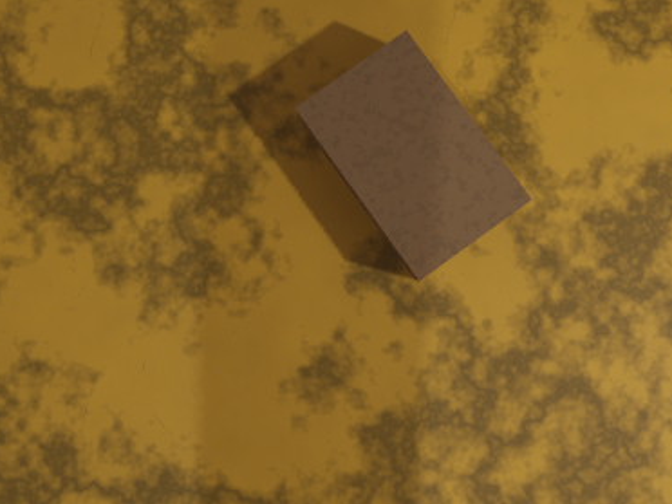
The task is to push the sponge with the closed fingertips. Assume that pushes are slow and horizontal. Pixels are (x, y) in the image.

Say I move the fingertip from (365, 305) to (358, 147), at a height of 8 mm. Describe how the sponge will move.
It slides, and turns clockwise by about 15° (seen from above).

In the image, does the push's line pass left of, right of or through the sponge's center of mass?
Left of it

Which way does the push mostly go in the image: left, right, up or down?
up
